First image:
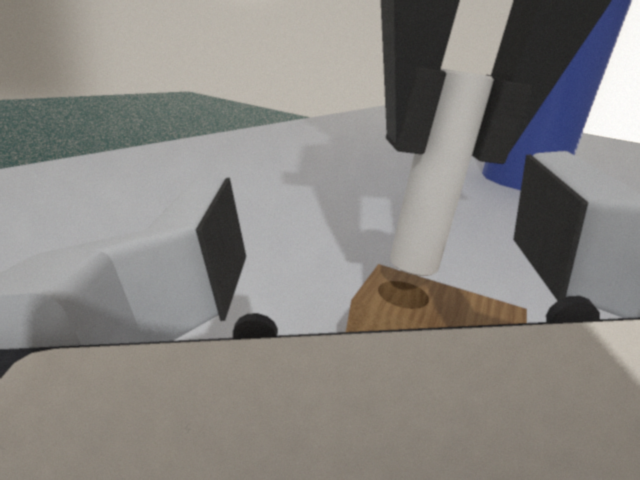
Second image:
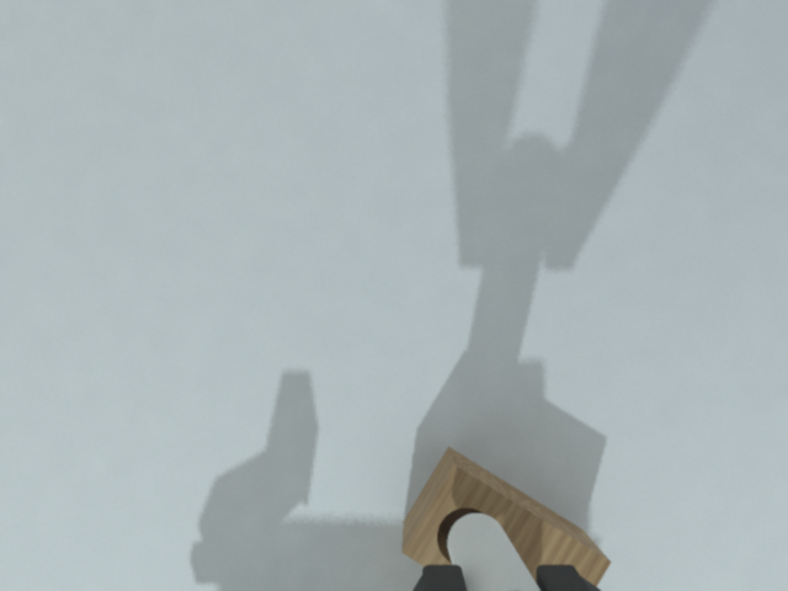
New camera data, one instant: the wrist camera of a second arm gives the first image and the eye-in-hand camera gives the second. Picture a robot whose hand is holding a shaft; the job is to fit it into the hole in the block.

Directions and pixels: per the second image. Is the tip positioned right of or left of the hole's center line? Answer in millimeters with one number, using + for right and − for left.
2
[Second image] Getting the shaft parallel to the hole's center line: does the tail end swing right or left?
Left
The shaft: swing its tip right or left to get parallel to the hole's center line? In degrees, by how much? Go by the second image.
2° right
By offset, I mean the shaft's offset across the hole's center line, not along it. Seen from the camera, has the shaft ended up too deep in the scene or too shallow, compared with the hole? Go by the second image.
Too shallow
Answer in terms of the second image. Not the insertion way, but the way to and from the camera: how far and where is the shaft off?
1 mm too close to the camera
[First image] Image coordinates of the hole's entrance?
[403, 294]
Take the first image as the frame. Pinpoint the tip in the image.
[413, 265]
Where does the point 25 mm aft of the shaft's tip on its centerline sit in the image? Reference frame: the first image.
[431, 195]
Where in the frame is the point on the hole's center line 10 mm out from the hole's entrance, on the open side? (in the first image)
[409, 268]
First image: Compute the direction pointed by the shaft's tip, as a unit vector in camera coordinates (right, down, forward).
[-0.15, 0.91, 0.39]
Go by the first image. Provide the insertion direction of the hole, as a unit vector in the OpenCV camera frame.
[-0.12, 0.90, 0.42]
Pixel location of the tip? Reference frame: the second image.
[476, 542]
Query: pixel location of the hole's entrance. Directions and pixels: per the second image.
[466, 537]
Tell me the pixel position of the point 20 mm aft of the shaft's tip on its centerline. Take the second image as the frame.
[486, 565]
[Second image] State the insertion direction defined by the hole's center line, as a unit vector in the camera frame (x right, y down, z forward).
[0.03, 0.06, 1.00]
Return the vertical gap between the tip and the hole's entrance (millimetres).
10
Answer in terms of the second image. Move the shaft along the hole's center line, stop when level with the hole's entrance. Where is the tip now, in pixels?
[473, 531]
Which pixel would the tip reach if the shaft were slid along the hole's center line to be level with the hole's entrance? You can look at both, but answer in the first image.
[407, 291]
